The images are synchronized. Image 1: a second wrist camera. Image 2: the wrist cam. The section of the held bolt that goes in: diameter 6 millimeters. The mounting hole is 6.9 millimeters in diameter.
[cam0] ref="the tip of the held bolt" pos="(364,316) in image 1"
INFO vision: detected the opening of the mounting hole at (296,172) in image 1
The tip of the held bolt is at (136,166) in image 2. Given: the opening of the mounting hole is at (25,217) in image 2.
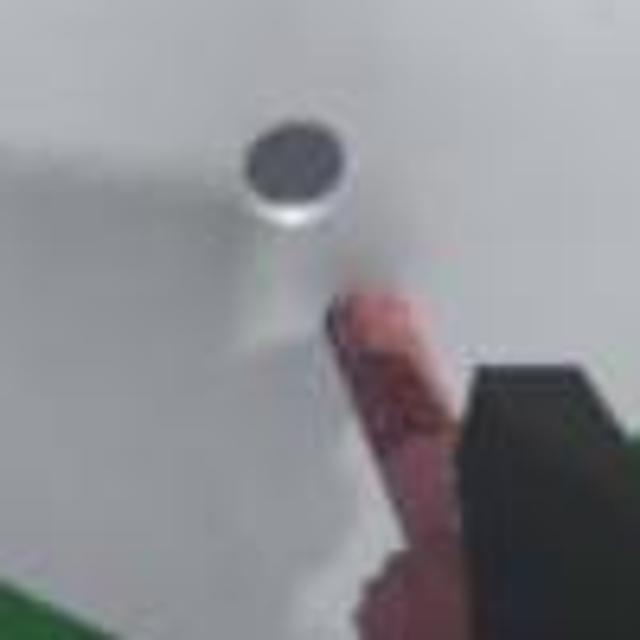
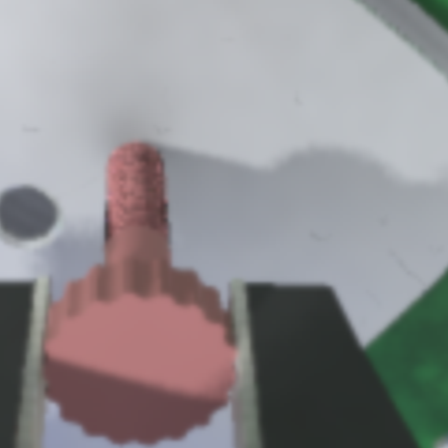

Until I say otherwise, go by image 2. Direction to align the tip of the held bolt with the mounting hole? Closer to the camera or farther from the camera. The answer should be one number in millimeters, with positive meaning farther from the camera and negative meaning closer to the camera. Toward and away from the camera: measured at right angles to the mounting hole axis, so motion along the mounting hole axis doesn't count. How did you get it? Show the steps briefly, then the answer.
Image 2: tip at (136,166), mounting hole at (25,217)
Image 1: tip at (364,316), mounting hole at (296,172)
Let g be the gap along the axis, d the offset away from image 2's camera, and s the offset to the right in image 2
s ≈ 10.8 mm
In image 2 it looks -7.7 mm out along the axis: 0.53 g + 0.84 d - 0.09 s = -7.7
In image 1 it looks 11.7 mm out along the axis: 0.52 g - 0.46 d + 0.72 s = 11.7
Solving: g = 0.3 mm, d = -8.2 mm
Answer: 8.2
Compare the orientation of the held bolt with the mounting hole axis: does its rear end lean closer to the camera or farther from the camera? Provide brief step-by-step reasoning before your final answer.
Tip at (136,166)
30 mm back along its center line: (139,347)
If it were straight, that would be at (130,355)
The difference has a component of 8.6 px closer to the camera
At about 10.28 px/mm, that's 8.6 / 10.28 = 0.8 mm
Its rear end leans asin(0.8 / 30) = 2° that way, so its tip points farther from the camera
Answer: Closer
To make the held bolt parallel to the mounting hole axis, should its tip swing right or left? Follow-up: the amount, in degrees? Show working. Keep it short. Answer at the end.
Tip at (136,166)
30 mm back along its center line: (139,347)
If it were straight, that would be at (130,355)
The difference has a component of 7.3 px right
At about 13.19 px/mm, that's 7.3 / 13.19 = 0.6 mm
Its rear end leans asin(0.6 / 30) = 1° that way, so its tip points left
Answer: Right, 1°
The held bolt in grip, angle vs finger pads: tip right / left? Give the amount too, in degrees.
Left, 1°
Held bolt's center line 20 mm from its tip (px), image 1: (440,498)
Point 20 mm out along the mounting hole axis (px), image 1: (356,340)
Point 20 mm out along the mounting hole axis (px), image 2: (0,334)
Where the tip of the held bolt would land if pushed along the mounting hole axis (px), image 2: (136,165)
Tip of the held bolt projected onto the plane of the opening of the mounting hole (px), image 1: (364,314)
